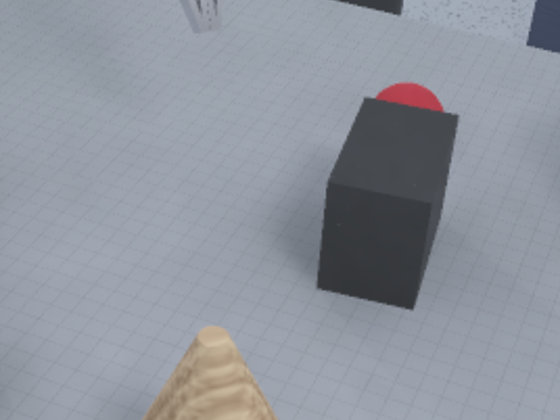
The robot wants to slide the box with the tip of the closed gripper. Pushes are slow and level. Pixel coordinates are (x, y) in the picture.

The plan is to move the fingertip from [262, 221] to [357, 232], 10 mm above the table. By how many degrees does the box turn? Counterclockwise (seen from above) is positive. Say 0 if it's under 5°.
0
